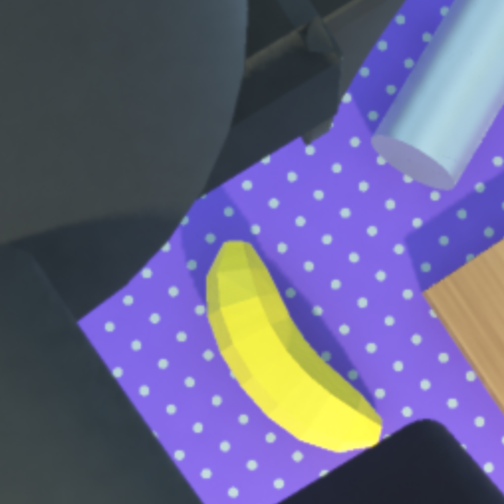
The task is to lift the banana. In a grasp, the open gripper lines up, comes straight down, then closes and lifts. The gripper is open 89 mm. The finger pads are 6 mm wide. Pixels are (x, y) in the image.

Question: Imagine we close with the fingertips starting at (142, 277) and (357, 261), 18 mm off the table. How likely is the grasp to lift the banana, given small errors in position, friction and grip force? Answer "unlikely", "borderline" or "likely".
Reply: borderline
